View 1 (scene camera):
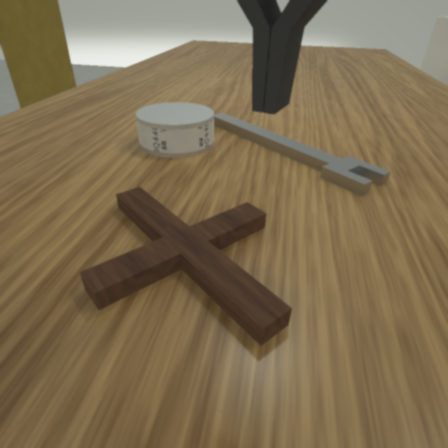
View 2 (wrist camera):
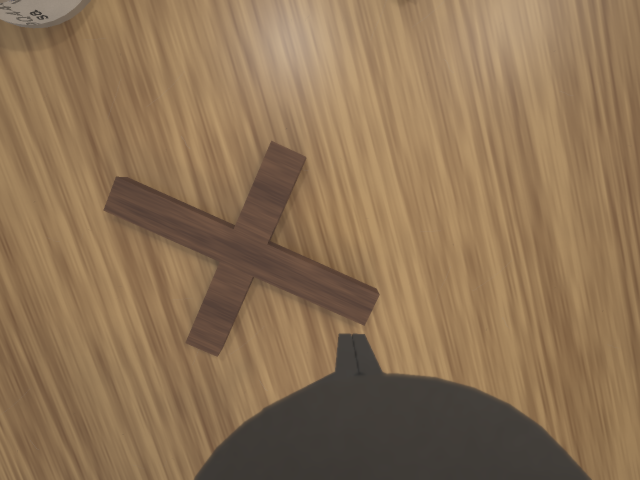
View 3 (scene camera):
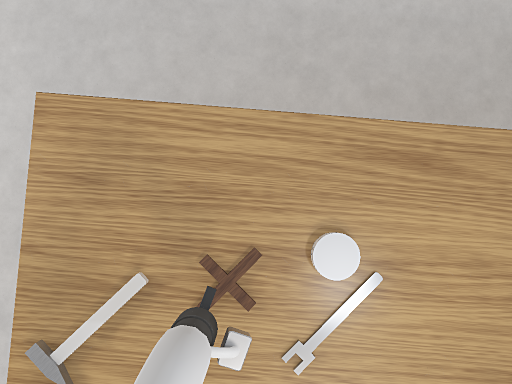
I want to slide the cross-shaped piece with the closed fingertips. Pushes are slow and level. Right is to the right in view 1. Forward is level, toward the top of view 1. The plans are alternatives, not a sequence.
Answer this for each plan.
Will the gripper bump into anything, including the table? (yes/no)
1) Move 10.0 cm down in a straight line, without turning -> yes
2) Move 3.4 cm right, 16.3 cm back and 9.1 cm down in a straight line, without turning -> no
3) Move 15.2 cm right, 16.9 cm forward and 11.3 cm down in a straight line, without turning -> yes
